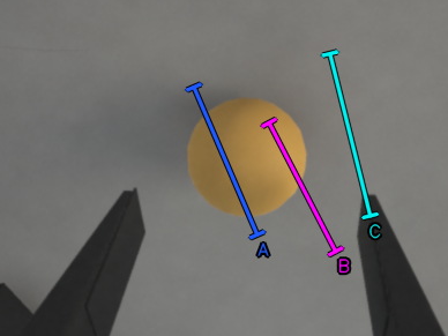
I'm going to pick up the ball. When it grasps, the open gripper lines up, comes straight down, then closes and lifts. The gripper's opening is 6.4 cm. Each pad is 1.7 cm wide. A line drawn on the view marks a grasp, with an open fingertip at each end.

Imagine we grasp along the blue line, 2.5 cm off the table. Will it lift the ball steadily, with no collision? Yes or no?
Yes
